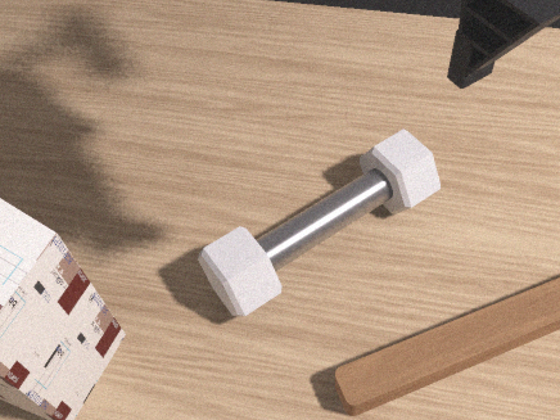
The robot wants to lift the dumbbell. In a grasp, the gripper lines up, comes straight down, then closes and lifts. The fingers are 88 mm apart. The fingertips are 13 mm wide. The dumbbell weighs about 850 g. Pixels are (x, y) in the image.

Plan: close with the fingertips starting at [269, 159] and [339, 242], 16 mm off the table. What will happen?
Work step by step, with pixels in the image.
Way in: clear.
The fingers overlap it by 20 mm from their tips.
Width at the pads: 23 mm
Once gripped, the pads press on it head-on.
Weight: about 850 g
Center of mass: [323, 220], 1 mm horizontally from the middle of where it's gripped
The pads can hold that.
Answer: It's held firmly, and lifts cleanly.
